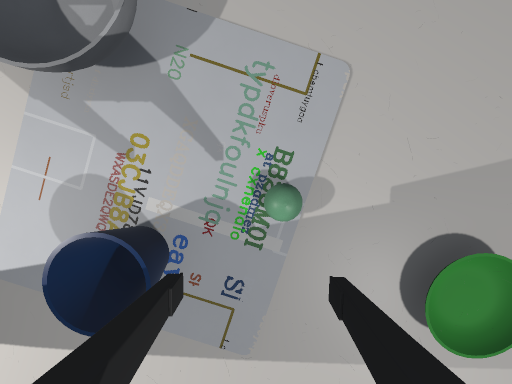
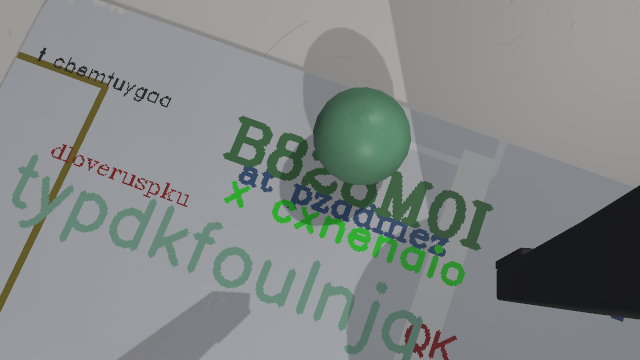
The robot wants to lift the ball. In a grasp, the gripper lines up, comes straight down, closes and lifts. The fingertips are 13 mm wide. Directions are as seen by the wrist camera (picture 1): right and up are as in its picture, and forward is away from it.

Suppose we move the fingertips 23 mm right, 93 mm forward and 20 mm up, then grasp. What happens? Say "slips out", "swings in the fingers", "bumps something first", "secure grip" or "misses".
misses

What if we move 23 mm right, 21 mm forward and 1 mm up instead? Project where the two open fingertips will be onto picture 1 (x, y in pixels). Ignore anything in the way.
(232, 270) and (357, 272)

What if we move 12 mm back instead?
(176, 294) and (336, 297)
